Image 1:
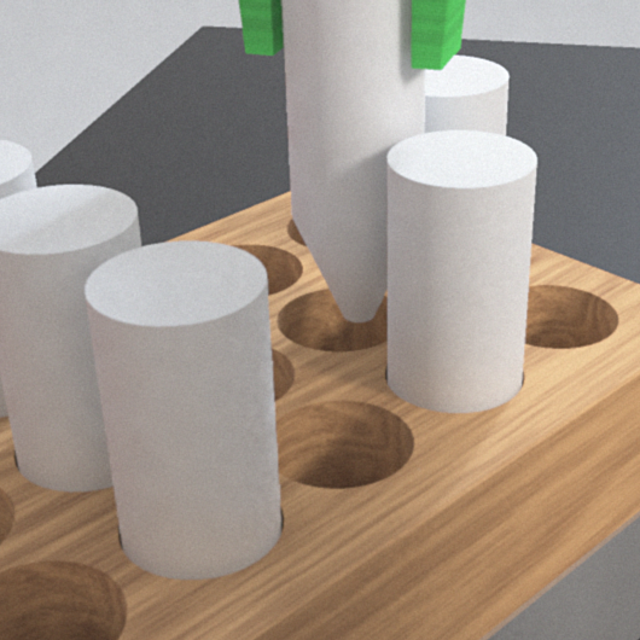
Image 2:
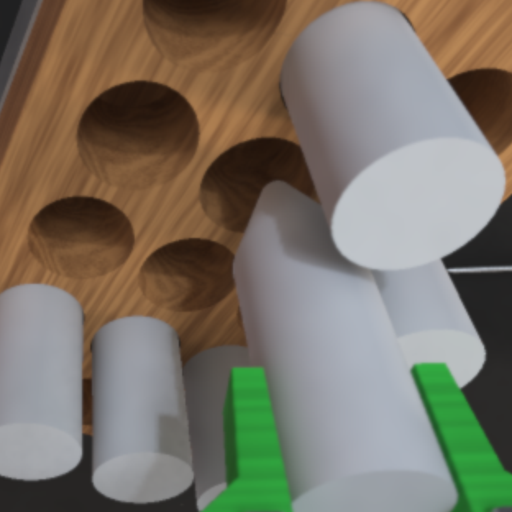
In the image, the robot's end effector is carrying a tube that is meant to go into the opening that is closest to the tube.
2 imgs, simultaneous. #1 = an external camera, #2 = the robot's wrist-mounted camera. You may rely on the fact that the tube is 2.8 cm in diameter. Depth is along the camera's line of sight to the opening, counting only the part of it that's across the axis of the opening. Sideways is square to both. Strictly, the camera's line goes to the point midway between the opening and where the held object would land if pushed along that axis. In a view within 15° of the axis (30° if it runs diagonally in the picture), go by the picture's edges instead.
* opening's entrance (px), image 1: (340, 318)
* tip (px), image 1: (359, 314)
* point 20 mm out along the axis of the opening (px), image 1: (339, 238)
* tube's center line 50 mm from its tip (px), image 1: (355, 99)
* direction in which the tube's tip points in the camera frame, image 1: [0.02, 0.86, 0.52]
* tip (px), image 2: (275, 192)
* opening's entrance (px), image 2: (256, 188)
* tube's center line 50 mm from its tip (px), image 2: (319, 343)
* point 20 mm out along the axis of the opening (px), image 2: (270, 240)
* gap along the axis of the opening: 1.8 mm
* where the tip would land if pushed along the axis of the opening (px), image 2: (274, 188)
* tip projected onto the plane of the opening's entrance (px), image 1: (359, 321)

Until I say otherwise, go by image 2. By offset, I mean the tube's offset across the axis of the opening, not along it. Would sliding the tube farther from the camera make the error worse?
Yes

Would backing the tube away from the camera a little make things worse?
Yes

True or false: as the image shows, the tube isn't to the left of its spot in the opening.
True
